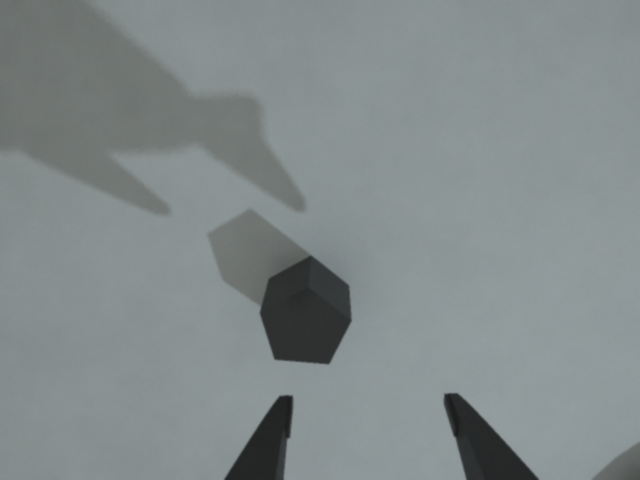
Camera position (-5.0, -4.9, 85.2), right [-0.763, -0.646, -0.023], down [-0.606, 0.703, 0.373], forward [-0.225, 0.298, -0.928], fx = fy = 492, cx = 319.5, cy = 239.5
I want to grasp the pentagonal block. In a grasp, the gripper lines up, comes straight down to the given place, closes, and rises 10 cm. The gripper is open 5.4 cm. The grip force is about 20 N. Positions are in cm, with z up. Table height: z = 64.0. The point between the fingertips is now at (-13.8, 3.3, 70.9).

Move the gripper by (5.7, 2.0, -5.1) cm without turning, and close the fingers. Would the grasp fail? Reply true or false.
true
